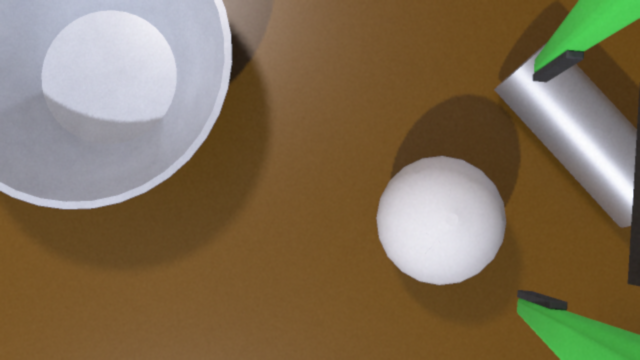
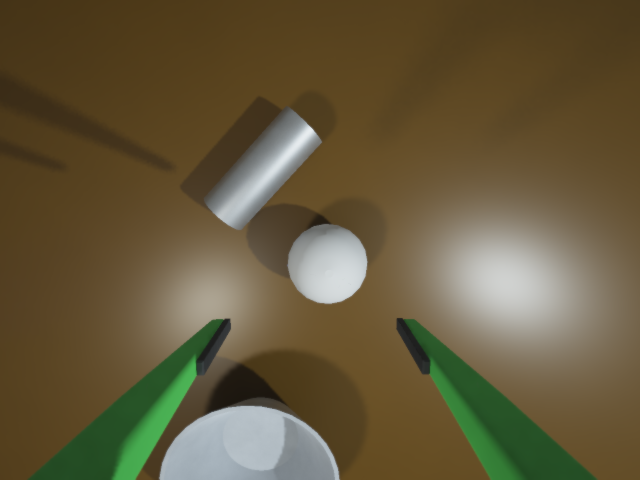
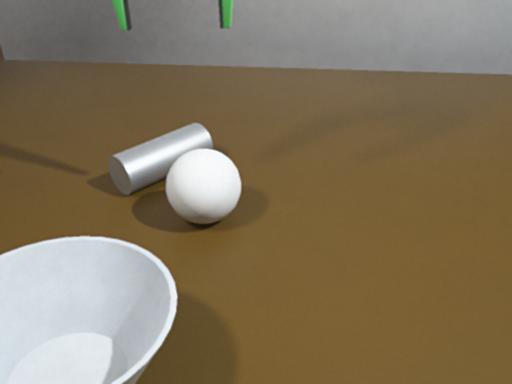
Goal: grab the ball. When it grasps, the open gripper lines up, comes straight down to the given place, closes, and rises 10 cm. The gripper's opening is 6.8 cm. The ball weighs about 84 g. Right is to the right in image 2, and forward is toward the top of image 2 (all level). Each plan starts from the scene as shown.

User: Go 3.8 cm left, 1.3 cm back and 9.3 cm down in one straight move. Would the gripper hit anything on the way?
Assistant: No

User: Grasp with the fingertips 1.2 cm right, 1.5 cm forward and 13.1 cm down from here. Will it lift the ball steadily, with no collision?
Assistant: No.

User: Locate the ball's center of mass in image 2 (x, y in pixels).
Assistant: [327, 263]
